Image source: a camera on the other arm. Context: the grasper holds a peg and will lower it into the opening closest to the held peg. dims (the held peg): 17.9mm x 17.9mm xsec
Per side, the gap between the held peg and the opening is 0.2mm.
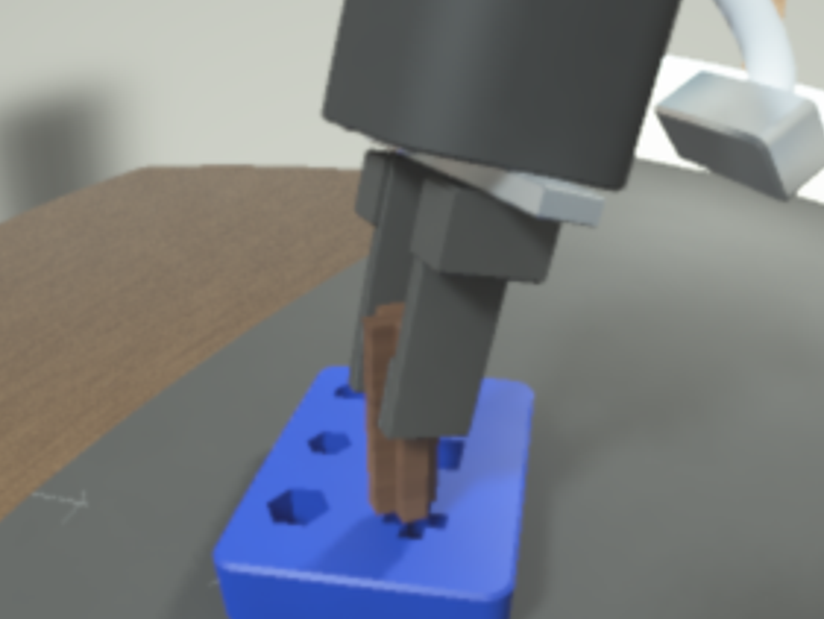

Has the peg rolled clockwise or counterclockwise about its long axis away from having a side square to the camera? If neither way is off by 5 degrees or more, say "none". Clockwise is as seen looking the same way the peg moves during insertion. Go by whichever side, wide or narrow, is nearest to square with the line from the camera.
counterclockwise

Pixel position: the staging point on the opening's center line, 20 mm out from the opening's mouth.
(415, 459)

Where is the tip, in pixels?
(402, 501)

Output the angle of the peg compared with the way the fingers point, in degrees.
11 degrees

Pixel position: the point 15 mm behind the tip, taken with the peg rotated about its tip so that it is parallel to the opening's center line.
(402, 456)

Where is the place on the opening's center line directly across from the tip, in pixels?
(415, 504)

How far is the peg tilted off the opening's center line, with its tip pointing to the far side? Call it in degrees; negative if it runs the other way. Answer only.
0

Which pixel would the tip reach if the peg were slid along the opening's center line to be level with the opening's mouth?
(402, 515)

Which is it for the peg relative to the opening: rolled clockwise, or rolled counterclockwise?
counterclockwise

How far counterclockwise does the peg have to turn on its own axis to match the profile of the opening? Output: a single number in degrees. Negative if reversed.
-32

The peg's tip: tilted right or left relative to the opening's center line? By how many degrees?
0 degrees

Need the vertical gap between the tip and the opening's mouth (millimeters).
5.1 mm

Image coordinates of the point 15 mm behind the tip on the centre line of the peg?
(402, 456)
